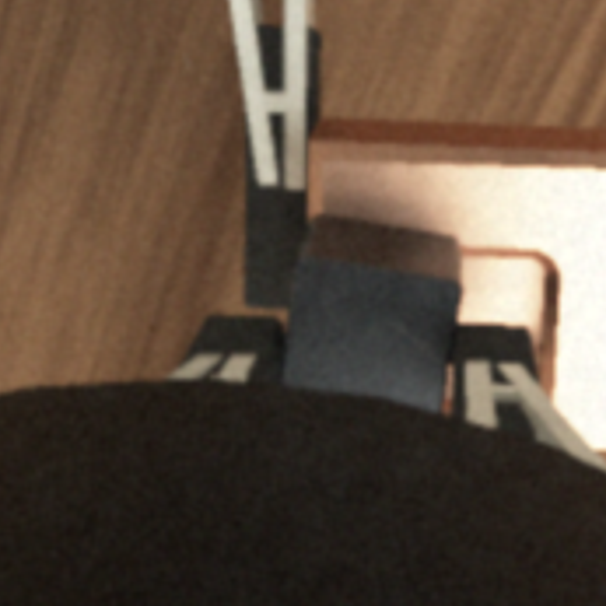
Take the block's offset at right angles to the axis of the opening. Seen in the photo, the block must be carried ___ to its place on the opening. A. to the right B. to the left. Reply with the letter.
A
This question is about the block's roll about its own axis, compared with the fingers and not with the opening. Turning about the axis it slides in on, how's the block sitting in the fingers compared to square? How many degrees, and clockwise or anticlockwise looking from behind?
8 degrees clockwise
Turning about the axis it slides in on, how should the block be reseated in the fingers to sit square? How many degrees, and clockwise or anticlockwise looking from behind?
8 degrees anticlockwise
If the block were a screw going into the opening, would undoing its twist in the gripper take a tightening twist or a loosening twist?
It would take a loosening twist of 8 degrees.
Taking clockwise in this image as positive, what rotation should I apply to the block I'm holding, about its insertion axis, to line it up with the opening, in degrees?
-8°
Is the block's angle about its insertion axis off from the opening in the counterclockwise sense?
No.
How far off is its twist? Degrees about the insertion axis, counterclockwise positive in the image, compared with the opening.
-8
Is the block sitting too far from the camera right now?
No
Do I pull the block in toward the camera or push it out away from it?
Push it out away from the camera, 5.1 mm.
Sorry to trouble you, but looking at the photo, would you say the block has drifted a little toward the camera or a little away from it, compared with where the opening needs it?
toward
